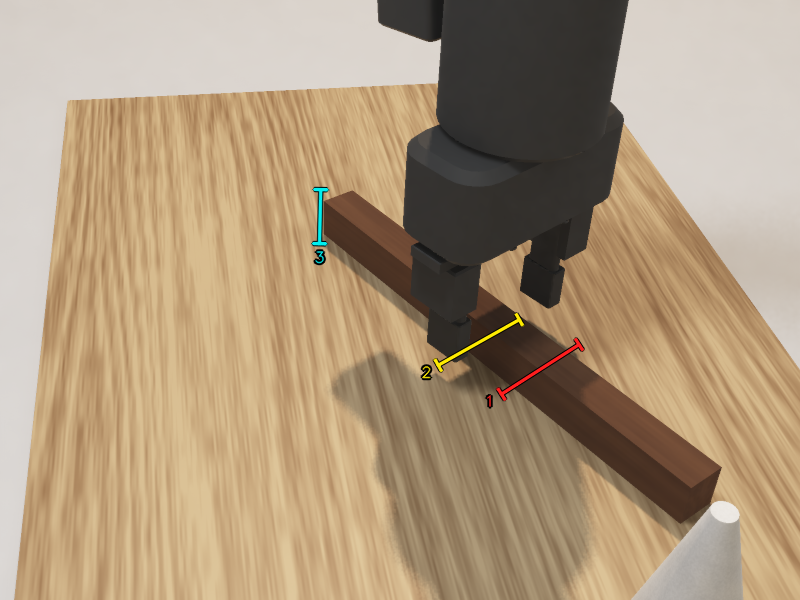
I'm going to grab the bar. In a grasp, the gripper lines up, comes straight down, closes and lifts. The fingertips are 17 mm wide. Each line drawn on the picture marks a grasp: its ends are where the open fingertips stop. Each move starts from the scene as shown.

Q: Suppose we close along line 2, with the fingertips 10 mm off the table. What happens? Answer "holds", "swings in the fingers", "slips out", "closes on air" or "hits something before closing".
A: holds

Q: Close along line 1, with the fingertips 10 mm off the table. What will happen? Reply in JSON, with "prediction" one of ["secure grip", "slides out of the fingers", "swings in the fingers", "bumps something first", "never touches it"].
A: {"prediction": "secure grip"}
